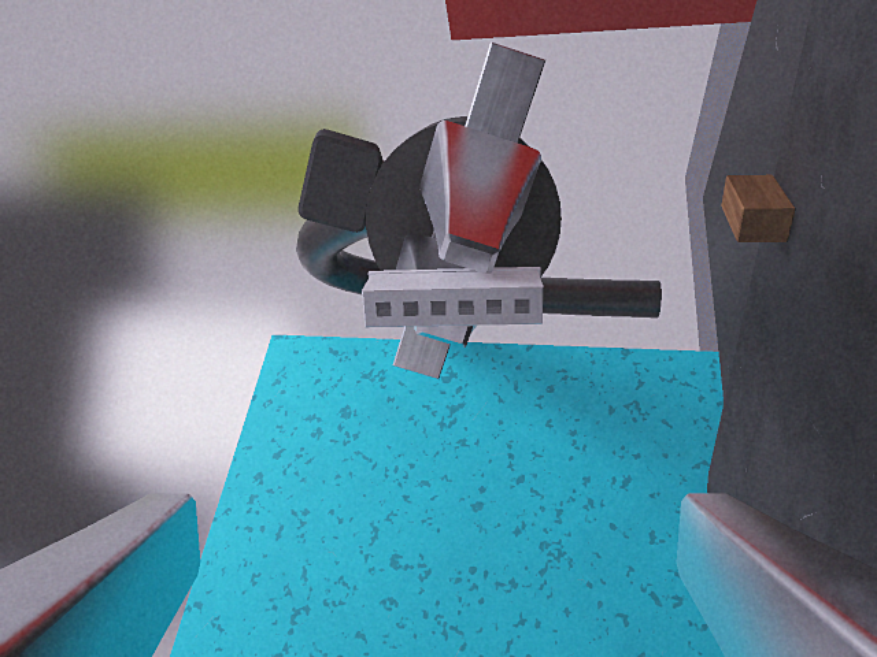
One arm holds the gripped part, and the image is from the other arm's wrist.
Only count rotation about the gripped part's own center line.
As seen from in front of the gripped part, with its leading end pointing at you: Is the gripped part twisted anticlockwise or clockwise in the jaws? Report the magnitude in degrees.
Anticlockwise, 19°

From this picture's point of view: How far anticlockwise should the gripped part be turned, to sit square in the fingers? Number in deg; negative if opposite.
-19

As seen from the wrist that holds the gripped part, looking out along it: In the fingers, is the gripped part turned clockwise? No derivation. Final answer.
Yes

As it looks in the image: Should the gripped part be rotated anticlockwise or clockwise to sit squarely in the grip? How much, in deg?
Clockwise, 19°
